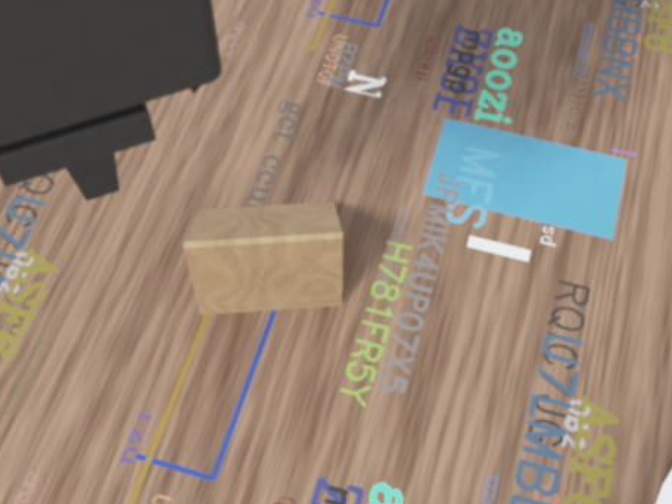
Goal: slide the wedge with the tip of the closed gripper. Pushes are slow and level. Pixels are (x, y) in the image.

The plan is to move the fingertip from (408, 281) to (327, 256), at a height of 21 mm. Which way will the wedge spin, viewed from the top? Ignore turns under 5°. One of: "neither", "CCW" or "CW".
neither

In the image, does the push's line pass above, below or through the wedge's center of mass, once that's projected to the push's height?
Through it

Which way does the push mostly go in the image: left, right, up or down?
left
